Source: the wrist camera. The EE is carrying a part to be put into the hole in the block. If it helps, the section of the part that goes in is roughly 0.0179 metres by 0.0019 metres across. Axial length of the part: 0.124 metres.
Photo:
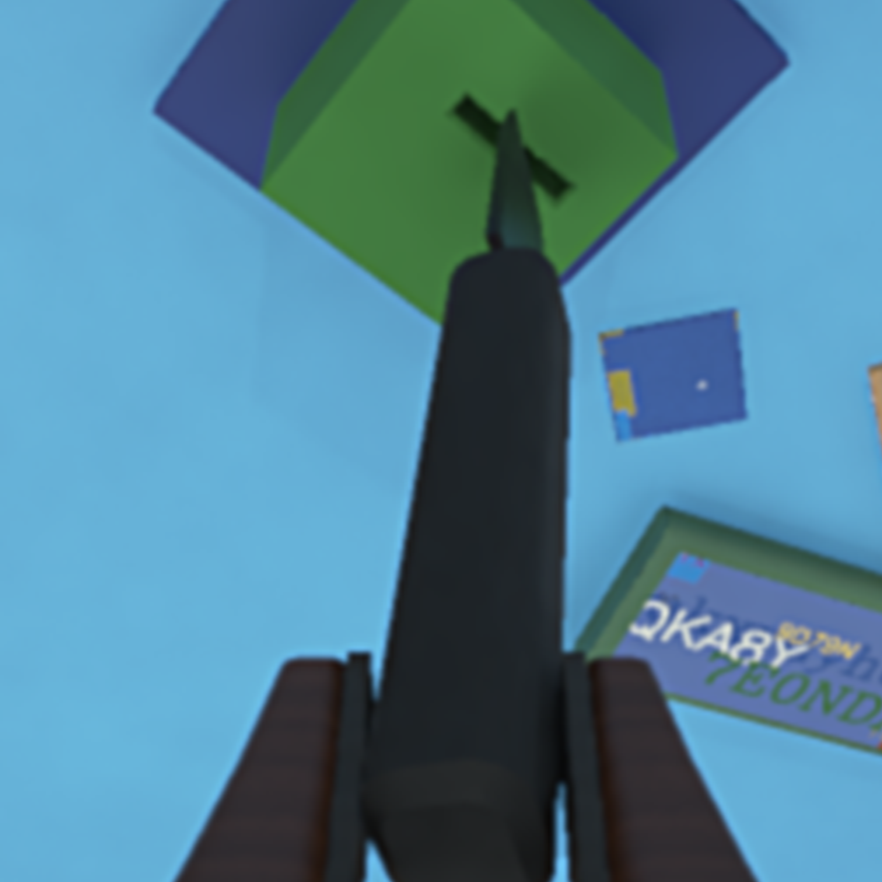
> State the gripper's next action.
Tilt the part's rear end 3.4° right and 5.6° to the far side, pivoting on its tip. Roll it 34.6° counterclockwise, as seen from its rear end. Move the part 2 mm left and 1 mm to the near side. Then guide it straight in.
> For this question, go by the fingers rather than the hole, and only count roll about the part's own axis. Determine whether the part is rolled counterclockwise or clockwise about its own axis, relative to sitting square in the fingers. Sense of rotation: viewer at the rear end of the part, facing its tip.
counterclockwise
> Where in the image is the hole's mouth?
[512, 151]
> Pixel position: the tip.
[525, 167]
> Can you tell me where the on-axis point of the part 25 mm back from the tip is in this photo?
[517, 247]
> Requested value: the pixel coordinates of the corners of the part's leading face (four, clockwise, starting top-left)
[508, 110], [515, 108], [541, 221], [535, 223]
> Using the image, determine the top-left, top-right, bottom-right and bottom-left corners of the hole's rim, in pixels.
[466, 96], [571, 187], [555, 203], [451, 114]
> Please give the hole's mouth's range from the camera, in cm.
20.0 cm
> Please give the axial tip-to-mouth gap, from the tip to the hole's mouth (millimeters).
2
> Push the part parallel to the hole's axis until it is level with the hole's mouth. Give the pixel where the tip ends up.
[525, 159]
